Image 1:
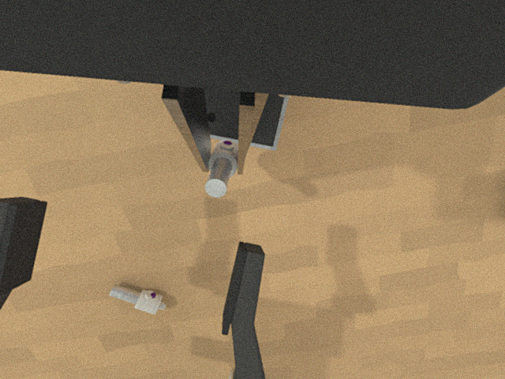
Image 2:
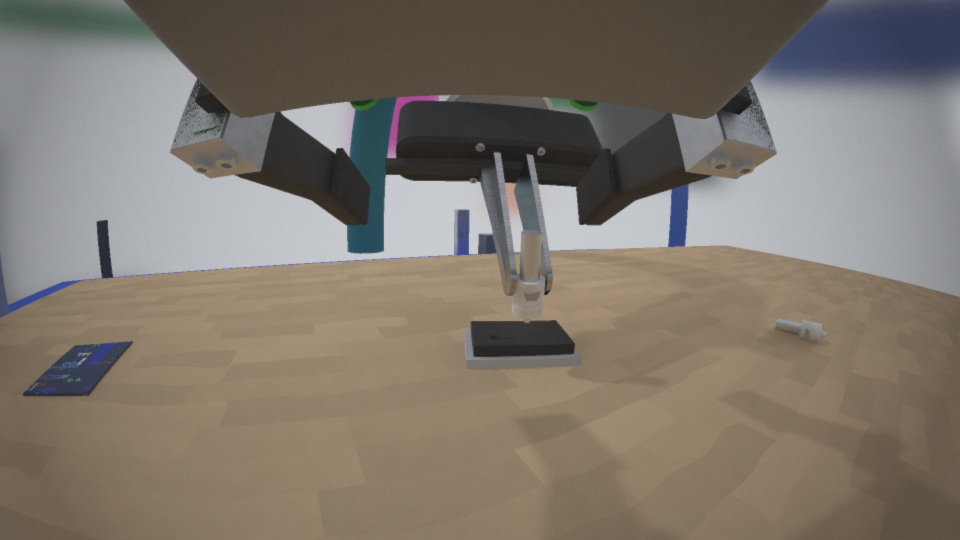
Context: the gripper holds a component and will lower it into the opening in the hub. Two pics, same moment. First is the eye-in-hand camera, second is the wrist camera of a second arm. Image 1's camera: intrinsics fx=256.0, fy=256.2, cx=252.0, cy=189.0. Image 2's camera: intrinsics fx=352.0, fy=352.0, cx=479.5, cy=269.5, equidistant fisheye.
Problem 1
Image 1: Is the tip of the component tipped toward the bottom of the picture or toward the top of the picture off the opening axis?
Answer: up
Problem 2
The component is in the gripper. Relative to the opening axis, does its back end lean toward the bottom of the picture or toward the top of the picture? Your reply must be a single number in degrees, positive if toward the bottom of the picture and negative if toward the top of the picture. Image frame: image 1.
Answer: 10
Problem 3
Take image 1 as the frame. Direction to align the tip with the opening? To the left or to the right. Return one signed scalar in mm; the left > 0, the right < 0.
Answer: 10.3
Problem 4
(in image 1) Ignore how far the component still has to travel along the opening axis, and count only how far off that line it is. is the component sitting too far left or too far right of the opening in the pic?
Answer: too far right
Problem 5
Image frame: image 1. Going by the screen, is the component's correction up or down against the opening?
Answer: The correction is up on the screen.
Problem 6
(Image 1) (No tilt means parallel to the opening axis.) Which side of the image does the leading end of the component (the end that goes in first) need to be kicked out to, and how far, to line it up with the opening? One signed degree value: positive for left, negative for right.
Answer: 4°
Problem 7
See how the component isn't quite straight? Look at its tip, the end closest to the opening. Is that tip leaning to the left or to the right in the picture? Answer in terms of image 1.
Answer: Right
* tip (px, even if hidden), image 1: (228, 148)
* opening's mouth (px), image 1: (211, 117)
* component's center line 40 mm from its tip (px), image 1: (217, 184)
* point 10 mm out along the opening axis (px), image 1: (209, 119)
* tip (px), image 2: (526, 321)
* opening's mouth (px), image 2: (495, 337)
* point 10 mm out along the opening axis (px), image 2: (496, 319)
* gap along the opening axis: 13.2 mm
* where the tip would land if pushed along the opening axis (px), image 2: (525, 346)
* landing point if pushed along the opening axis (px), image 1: (229, 143)
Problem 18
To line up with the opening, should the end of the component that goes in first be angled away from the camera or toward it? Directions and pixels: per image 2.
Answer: toward
